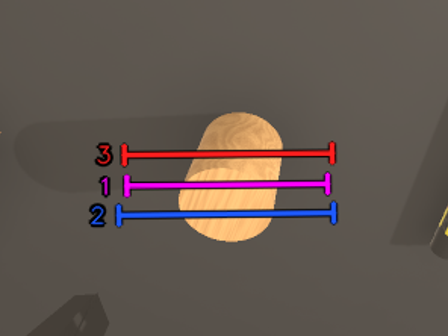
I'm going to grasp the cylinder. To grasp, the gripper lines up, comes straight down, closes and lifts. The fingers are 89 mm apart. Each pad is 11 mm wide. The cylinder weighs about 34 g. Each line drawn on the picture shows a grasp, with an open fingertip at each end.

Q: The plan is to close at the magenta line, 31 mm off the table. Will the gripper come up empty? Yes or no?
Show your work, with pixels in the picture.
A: Open fingertips: [126, 186] and [327, 183]
Way in: clear.
The fingers overlap it by 15 mm from their tips.
Width at the pads: 39 mm
Once gripped, the pads press on it head-on.
Weight: about 34 g
Center of mass: [235, 174], 0 mm horizontally from the middle of where it's gripped
The pads can hold that.
Answer: No
